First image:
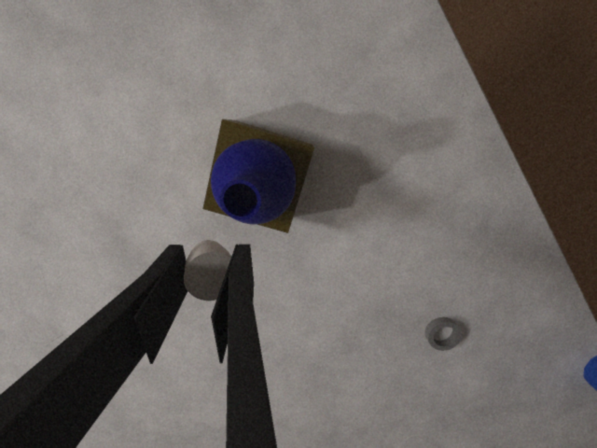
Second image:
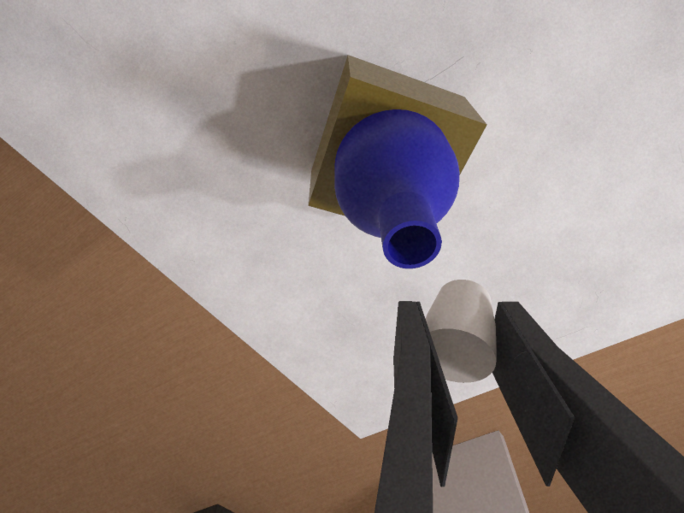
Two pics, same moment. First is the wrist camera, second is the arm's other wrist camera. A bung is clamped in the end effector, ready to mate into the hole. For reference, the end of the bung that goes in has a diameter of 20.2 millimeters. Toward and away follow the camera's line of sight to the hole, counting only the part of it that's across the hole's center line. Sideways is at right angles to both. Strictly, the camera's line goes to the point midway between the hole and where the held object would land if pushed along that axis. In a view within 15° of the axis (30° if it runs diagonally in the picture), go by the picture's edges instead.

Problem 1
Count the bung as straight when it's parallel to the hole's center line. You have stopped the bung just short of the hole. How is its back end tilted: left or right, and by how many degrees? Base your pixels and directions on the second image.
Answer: Left, 18.7°

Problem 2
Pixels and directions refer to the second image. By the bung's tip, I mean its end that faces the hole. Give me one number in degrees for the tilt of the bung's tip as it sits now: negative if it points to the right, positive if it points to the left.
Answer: -18.7°

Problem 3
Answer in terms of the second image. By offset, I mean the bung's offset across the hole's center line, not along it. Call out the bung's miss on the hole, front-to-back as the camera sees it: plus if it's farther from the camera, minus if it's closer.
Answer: -12 mm

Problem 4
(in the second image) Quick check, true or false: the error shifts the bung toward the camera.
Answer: True

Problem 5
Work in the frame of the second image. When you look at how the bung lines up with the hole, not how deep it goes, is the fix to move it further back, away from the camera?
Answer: Yes

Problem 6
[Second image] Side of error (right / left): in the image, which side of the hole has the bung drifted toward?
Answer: Right
